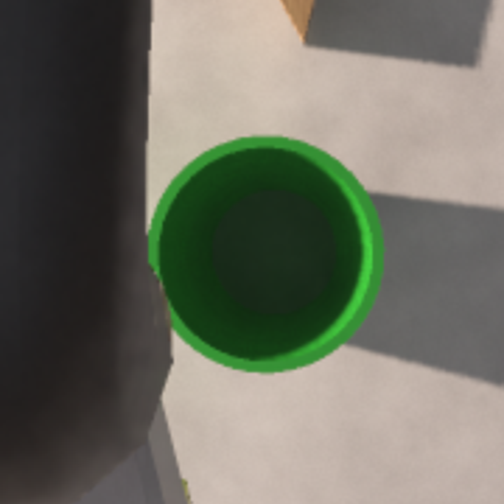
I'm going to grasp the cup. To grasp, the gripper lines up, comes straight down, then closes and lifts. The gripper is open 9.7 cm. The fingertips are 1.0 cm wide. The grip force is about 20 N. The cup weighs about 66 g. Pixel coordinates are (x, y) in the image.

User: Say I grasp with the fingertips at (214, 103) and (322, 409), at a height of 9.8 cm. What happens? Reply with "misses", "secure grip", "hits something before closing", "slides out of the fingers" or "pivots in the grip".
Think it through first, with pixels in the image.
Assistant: Way in: clear.
The fingers overlap it by 0.9 cm from their tips.
Width at the pads: 6.9 cm
Once gripped, the pads press on it head-on.
Weight: about 66 g
Center of mass: (270, 253), 0.3 cm horizontally from the middle of where it's gripped
The pads can hold that.
Answer: secure grip
